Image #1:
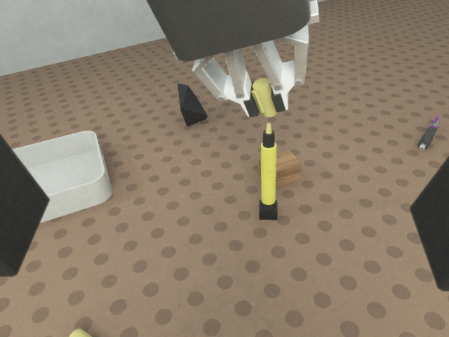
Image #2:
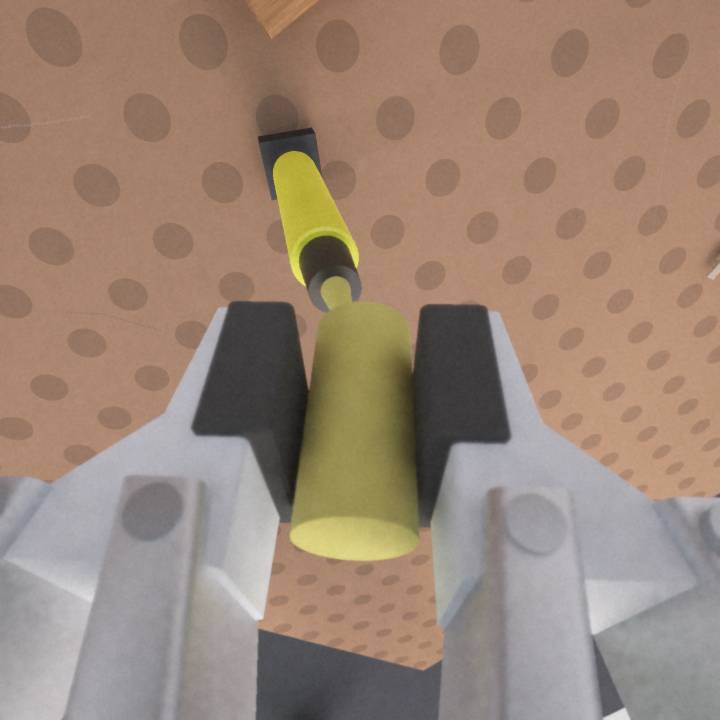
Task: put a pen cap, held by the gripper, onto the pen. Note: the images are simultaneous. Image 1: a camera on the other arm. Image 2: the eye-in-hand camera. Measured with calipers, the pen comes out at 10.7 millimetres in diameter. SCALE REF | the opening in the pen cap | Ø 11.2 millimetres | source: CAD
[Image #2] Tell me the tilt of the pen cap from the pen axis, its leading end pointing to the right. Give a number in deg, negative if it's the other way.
+17
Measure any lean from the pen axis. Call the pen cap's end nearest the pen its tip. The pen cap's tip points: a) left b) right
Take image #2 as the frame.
b
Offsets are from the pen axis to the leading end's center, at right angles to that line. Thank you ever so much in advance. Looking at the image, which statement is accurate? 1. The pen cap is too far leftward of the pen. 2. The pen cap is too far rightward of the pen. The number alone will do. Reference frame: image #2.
2
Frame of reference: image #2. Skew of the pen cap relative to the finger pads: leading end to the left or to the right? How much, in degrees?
0°
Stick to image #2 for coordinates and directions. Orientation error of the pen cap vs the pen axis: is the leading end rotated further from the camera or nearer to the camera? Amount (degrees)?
nearer, 11°
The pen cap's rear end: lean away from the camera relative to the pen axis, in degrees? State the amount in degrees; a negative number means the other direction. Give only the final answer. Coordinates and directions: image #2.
+11
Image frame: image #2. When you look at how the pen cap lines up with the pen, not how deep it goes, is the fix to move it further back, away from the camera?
Yes
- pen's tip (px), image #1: [268, 123]
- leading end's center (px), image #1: [270, 111]
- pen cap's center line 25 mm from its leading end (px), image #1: [262, 88]
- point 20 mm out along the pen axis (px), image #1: [268, 102]
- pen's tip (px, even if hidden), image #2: [343, 313]
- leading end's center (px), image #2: [364, 333]
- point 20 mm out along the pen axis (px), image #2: [370, 389]
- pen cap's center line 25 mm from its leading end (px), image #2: [356, 500]
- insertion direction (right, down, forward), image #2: [-0.20, -0.58, 0.79]
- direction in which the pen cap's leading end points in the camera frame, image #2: [0.04, -0.77, 0.63]
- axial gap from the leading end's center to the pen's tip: 10 mm
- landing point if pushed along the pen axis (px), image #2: [350, 300]
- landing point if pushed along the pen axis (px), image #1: [270, 122]
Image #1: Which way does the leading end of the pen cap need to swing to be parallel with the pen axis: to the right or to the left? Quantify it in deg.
left, 15°
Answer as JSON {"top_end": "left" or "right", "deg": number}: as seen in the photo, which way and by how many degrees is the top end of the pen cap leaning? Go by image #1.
{"top_end": "left", "deg": 15}
